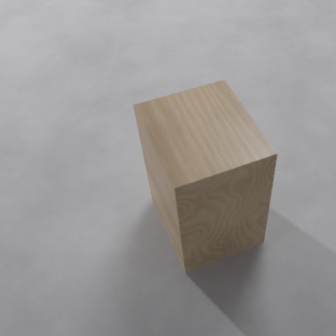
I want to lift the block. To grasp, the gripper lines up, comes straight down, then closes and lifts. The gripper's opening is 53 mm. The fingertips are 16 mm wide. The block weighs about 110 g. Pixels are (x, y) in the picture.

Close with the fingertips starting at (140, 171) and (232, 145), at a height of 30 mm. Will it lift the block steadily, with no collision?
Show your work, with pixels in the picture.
Way in: clear.
The fingers overlap it by 41 mm from their tips.
Width at the pads: 46 mm
Once gripped, the pads press on it head-on.
Weight: about 110 g
Center of mass: (204, 180), 24 mm horizontally from the middle of where it's gripped
The pads can hold that.
Answer: Yes
